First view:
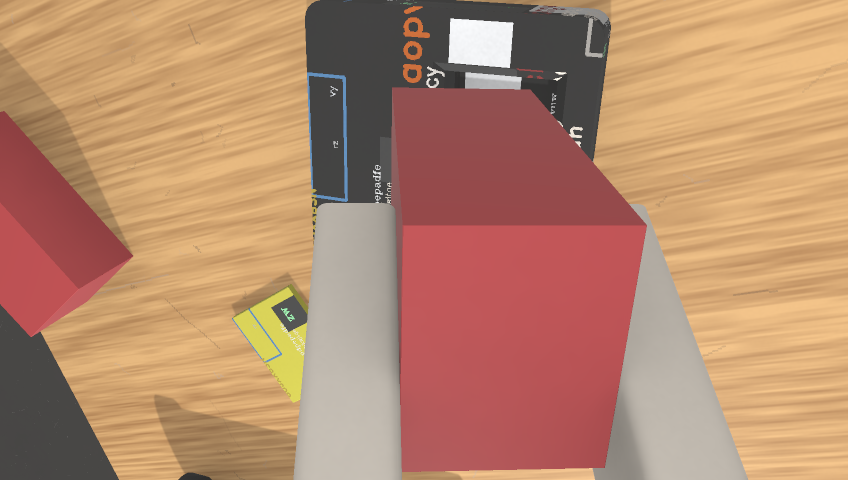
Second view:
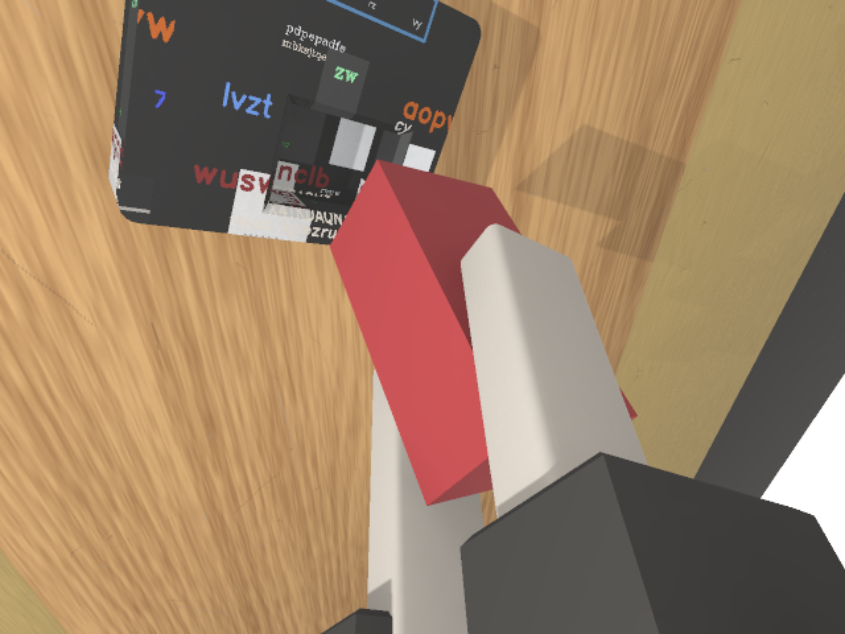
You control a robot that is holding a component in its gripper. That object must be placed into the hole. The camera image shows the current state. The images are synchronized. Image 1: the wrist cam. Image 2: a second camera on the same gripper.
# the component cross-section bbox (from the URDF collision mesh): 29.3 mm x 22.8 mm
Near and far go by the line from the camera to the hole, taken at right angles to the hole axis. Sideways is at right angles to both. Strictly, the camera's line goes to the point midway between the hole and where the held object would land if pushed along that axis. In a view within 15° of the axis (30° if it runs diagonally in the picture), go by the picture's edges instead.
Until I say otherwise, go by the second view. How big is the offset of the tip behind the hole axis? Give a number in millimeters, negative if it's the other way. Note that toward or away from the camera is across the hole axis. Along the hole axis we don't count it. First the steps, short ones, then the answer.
The second view: tip at (411, 216), hole at (340, 170)
The first view: tip at (457, 172), hole at (492, 148)
Let g be the gap along the axis, d the offset away from the second view's camera, and s the offset downward in the second view
s ≈ -1.5 mm
In the second view it looks 17.3 mm out along the axis: 0.51 g + 0.86 d + 0.01 s = 17.3
In the first view it looks 7.0 mm out along the axis: 0.34 g - 0.92 d - 0.19 s = 7.0
Solving: g = 28.5 mm, d = 3.2 mm
Answer: 3.2
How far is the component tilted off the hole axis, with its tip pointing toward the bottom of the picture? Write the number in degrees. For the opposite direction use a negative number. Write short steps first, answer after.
Tip at (411, 216)
30 mm back along its center line: (468, 329)
If it were straight, that would be at (499, 282)
The difference has a component of 56.5 px toward the bottom of the picture
At about 5.6 px/mm, that's 56.5 / 5.6 = 10.1 mm
Its rear end leans asin(10.1 / 30) = 20° that way, so its tip points toward the top of the picture
Answer: -20
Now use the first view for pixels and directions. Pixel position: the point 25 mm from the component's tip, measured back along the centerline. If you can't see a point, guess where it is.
(475, 232)
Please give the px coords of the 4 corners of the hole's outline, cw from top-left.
(442, 72), (556, 82), (541, 222), (436, 207)
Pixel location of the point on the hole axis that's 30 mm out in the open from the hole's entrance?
(455, 195)
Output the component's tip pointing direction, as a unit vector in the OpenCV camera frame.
[-0.06, -0.42, 0.91]
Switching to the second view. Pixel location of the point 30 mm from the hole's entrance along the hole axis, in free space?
(400, 217)
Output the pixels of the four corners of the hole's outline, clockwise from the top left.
(294, 105), (405, 137), (377, 222), (271, 206)
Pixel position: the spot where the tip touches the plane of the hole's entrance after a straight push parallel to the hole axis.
(353, 172)
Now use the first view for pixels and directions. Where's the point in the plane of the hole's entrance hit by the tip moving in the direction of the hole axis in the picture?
(493, 132)
